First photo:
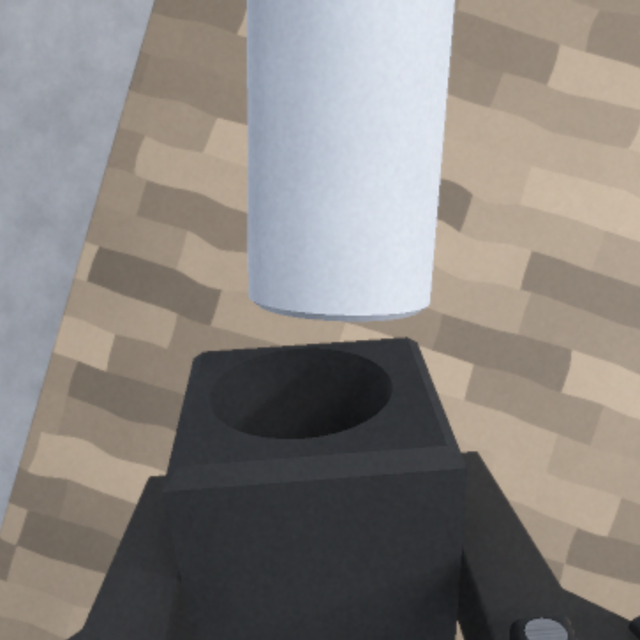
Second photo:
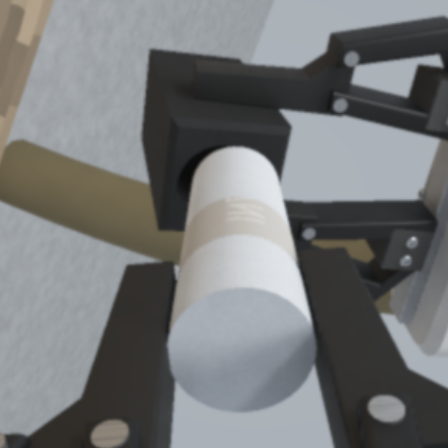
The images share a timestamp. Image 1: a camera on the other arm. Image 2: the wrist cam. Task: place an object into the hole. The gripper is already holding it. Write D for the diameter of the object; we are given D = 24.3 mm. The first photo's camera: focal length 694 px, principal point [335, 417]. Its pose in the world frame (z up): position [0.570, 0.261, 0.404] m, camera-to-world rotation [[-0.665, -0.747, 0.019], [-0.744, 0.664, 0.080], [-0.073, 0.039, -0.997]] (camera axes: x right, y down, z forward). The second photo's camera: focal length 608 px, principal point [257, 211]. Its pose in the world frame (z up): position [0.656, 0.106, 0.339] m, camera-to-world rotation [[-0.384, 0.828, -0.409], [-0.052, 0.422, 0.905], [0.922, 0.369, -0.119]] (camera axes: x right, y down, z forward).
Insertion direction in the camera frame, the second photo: [-0.23, -0.48, 0.85]
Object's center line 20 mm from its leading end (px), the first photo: [344, 146]
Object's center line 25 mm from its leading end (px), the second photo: [237, 222]
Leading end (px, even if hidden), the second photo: [235, 187]
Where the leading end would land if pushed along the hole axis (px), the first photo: [342, 389]
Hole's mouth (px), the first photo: [300, 388]
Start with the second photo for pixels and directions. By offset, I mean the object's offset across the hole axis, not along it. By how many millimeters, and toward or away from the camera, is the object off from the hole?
4.8 mm toward the camera.
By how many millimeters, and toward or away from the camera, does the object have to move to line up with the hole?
4.8 mm away from the camera.
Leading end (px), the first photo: [338, 305]
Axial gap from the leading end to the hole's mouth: 13.0 mm
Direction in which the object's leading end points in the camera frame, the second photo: [-0.05, -0.38, 0.92]
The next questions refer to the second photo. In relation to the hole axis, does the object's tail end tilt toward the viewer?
Yes
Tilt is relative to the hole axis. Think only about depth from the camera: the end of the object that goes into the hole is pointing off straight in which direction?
Away from the camera
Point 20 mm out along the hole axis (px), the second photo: [233, 218]
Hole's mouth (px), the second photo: [220, 186]
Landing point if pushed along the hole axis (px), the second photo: [226, 168]
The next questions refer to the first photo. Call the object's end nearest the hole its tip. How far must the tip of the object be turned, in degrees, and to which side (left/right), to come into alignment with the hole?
5.2 degrees, right
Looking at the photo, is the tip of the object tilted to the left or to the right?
To the left.
